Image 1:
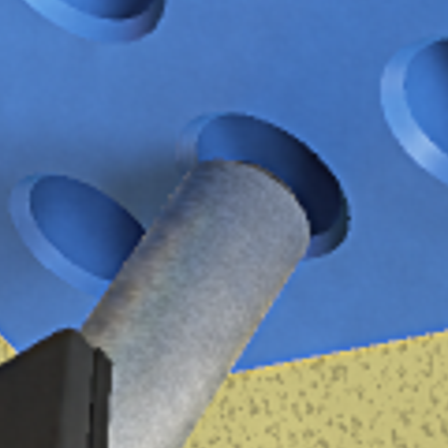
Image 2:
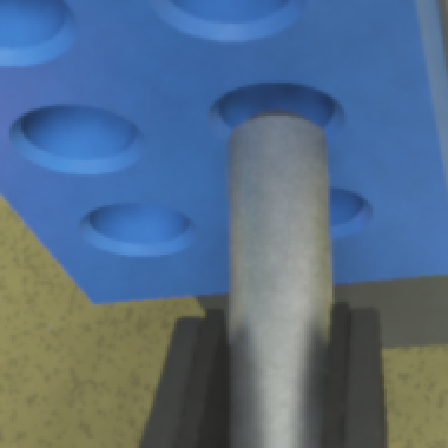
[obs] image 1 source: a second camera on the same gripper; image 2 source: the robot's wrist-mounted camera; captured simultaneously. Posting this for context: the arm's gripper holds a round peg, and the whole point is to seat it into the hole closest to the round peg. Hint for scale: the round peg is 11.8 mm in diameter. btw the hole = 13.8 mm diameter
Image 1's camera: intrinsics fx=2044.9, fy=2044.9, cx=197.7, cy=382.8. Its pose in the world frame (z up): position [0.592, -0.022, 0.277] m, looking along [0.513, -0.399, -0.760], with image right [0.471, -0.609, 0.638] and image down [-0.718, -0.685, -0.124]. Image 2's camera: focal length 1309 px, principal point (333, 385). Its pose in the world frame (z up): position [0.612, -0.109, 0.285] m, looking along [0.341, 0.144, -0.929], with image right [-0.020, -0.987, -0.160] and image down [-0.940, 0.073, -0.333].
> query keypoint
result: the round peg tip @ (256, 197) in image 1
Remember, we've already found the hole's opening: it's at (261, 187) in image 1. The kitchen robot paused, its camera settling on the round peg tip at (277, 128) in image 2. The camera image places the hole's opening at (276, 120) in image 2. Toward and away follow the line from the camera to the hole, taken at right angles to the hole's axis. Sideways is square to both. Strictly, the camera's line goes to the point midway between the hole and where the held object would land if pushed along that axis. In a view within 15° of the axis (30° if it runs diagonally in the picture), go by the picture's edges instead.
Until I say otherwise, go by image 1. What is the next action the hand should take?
It's lined up and straight, so push it straight in.
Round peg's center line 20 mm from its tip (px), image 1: (142, 370)
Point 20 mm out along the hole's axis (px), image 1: (145, 356)
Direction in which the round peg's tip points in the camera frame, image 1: [0.46, -0.73, 0.51]
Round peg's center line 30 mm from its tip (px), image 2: (282, 363)
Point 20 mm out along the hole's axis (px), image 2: (277, 272)
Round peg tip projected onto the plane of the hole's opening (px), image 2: (277, 119)
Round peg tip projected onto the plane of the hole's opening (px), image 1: (262, 187)
